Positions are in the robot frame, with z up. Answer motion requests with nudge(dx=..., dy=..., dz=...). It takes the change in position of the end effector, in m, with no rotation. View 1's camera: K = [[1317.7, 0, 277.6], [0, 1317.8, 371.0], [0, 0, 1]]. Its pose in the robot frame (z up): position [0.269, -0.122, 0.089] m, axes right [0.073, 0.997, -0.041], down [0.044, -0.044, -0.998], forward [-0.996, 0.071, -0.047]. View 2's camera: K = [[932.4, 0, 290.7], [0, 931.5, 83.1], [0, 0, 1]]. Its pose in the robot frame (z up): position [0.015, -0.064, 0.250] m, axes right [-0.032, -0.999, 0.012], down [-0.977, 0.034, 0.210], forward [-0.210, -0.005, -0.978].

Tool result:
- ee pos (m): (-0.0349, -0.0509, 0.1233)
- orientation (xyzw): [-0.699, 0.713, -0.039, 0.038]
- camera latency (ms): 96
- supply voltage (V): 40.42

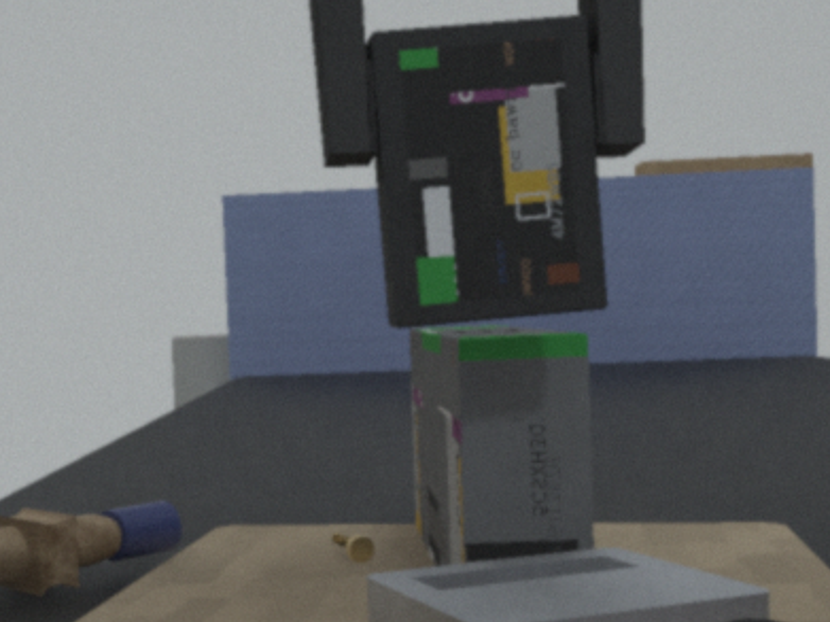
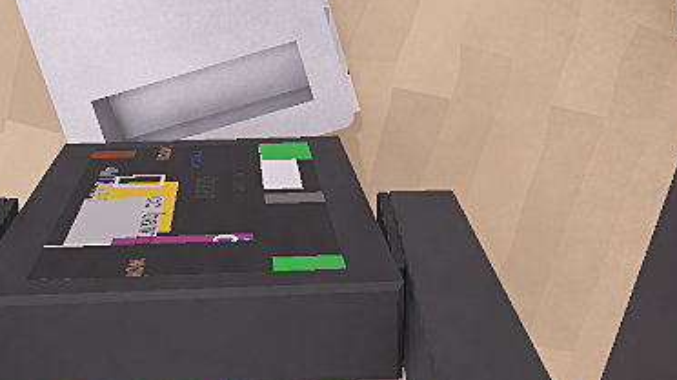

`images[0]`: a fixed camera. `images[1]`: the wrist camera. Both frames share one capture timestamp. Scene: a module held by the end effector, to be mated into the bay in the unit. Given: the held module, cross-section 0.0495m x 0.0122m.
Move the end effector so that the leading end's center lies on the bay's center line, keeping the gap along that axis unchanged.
nudge(dx=-0.0008, dy=0.0052, dz=0.0000)
